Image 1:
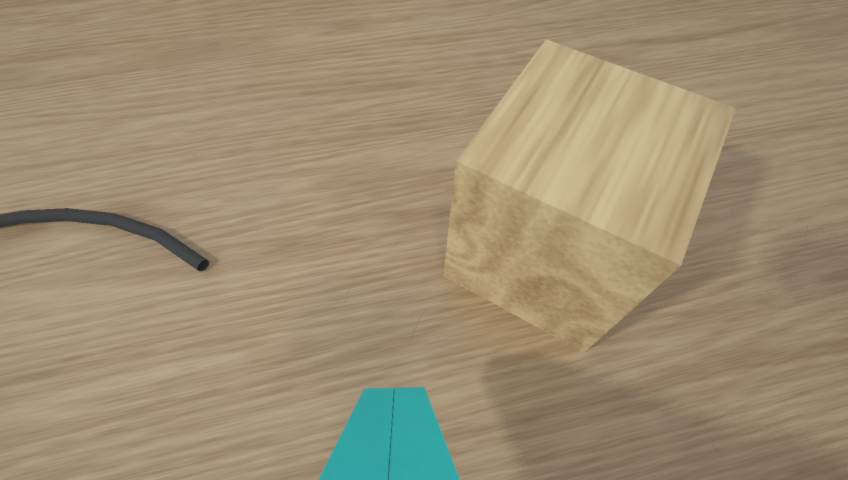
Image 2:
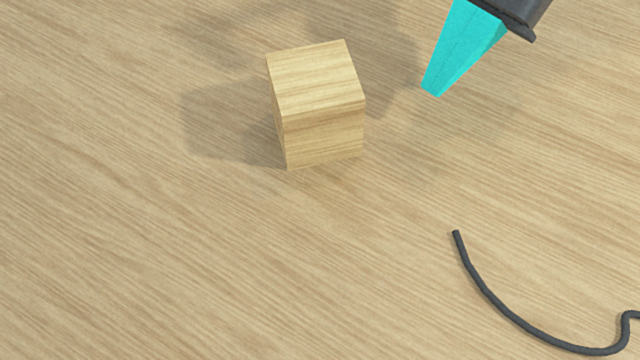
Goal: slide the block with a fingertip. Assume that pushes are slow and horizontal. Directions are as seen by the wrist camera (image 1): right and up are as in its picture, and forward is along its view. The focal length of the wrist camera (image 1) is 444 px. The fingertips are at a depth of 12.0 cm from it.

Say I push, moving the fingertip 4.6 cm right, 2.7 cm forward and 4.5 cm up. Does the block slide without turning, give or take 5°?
Yes

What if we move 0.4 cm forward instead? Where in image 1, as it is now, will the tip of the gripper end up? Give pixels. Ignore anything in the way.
(395, 391)

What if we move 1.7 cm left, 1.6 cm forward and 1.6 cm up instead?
(341, 326)

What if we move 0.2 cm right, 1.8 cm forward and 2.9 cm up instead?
(403, 284)

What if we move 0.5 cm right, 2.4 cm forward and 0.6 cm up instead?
(414, 350)

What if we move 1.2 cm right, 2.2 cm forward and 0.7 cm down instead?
(436, 394)

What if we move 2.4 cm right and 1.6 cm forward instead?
(477, 378)

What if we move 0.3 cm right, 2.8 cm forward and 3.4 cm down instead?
(410, 467)
